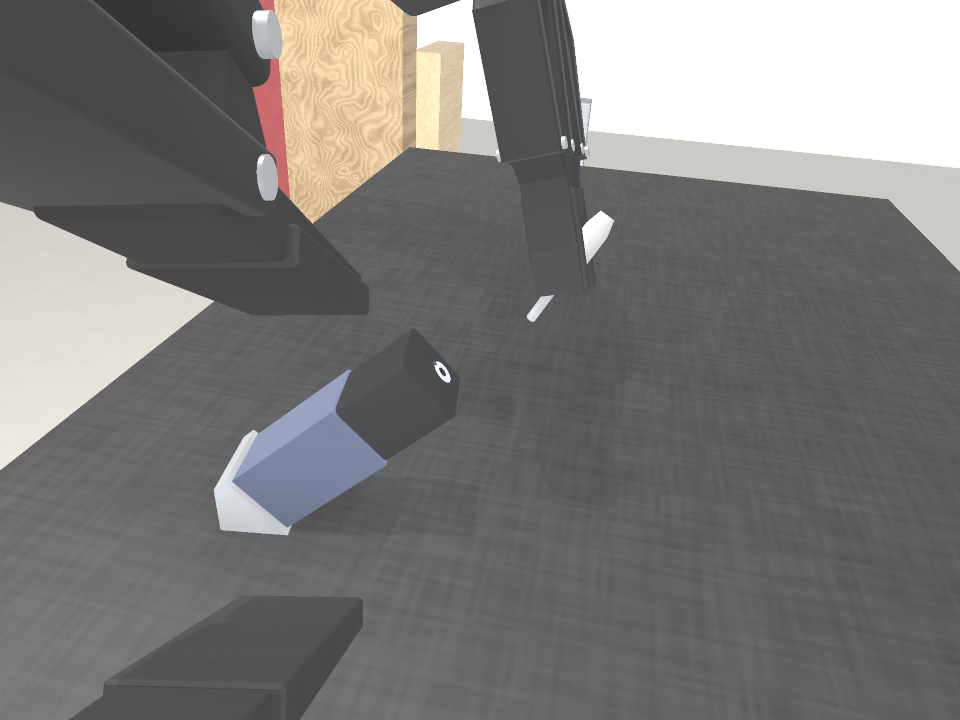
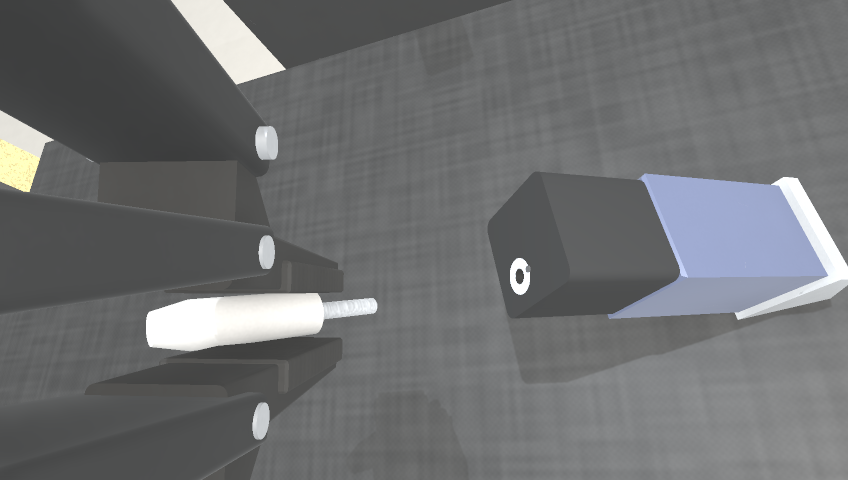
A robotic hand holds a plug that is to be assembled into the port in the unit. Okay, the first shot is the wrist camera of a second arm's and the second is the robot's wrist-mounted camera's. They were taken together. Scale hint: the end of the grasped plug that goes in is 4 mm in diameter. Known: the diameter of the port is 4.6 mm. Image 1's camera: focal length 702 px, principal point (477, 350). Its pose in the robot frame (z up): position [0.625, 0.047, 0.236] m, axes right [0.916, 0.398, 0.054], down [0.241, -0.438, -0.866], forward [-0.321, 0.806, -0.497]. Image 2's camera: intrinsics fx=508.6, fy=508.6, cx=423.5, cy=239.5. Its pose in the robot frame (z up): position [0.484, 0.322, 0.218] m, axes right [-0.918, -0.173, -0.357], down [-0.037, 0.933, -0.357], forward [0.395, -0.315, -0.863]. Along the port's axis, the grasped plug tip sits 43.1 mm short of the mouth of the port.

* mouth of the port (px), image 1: (442, 371)
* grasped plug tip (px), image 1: (529, 319)
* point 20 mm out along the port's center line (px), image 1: (478, 347)
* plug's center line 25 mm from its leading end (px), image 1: (565, 271)
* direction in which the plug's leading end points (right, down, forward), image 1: [-0.57, 0.77, 0.28]
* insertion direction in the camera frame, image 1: [-0.78, 0.52, 0.34]
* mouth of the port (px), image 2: (519, 276)
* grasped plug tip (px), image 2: (374, 305)
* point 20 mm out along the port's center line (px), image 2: (457, 276)
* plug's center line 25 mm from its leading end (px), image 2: (285, 315)
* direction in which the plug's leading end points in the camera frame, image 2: [0.75, 0.00, 0.67]
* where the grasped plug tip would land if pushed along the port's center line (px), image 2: (516, 301)
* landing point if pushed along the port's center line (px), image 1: (450, 372)
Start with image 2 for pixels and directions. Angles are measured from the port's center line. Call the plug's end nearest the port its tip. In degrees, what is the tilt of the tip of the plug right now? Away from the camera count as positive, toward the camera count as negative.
+19°
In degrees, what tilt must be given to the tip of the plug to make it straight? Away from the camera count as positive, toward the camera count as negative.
-19°
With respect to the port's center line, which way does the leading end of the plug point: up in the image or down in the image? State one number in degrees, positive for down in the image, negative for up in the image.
-3
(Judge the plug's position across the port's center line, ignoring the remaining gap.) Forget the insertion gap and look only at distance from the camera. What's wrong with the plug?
Too far from the camera.
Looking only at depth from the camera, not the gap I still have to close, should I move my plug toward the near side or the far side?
Toward the near side.
